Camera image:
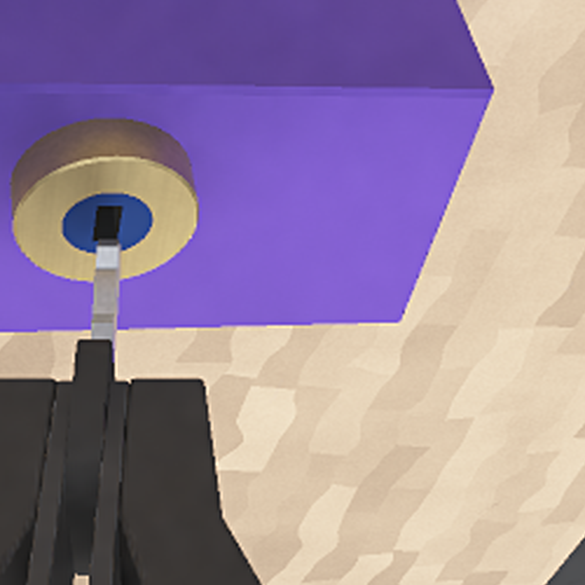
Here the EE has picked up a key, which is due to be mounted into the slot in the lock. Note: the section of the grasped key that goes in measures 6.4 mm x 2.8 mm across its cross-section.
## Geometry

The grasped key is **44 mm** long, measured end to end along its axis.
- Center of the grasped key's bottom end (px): (109, 244)
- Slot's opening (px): (107, 223)
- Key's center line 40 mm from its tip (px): (90, 507)
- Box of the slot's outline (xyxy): [92, 206, 123, 241]
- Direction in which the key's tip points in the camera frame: [0.00, -0.70, 0.71]
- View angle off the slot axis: 49°
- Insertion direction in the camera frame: [-0.15, -0.71, 0.68]
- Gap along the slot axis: 3 mm
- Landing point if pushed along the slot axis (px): (107, 229)
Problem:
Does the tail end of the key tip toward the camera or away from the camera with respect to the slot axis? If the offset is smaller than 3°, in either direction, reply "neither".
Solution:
neither
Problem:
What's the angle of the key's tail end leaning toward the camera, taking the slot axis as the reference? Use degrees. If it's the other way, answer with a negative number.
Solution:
+2
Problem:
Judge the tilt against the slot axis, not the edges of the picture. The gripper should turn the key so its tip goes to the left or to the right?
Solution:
So the tip goes to the left.
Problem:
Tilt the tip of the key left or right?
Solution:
Left
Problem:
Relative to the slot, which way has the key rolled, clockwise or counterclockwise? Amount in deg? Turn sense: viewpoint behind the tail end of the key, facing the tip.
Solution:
Counterclockwise, 9°
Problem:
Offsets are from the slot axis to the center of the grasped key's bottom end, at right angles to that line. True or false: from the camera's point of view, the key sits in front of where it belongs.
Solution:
False
